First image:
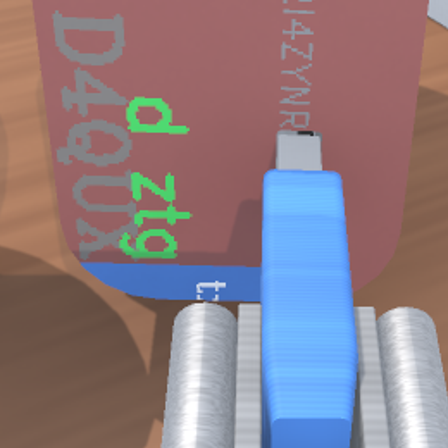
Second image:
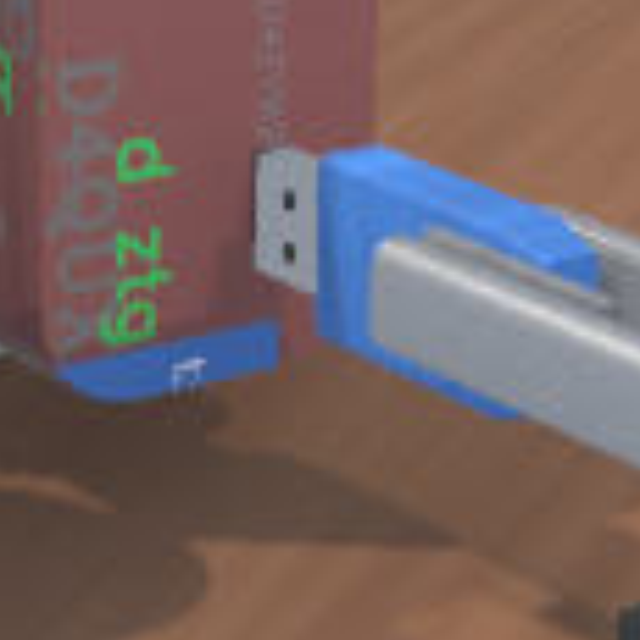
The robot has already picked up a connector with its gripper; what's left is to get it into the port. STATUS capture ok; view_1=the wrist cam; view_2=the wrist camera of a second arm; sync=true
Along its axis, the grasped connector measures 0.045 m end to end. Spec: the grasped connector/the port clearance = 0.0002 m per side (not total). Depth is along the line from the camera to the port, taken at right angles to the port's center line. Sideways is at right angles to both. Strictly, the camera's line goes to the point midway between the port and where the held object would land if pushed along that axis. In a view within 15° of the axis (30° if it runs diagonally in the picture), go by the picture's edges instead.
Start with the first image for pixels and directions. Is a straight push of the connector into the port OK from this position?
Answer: Yes. It's lined up and straight, so slide it straight in.
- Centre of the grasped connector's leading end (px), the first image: (296, 182)
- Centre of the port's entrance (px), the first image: (297, 180)
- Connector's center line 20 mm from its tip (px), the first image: (300, 293)
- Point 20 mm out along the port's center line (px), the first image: (301, 291)
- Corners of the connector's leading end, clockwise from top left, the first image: (277, 133), (320, 134), (314, 228), (275, 227)
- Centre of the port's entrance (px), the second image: (273, 206)
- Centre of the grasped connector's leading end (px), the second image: (274, 208)
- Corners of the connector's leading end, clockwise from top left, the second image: (256, 153), (294, 146), (291, 262), (254, 270)
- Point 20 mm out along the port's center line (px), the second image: (397, 259)
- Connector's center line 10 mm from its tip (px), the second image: (334, 234)
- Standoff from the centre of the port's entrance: 0 mm
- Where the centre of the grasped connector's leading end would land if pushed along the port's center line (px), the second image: (273, 207)
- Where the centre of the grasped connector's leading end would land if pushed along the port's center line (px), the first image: (296, 181)
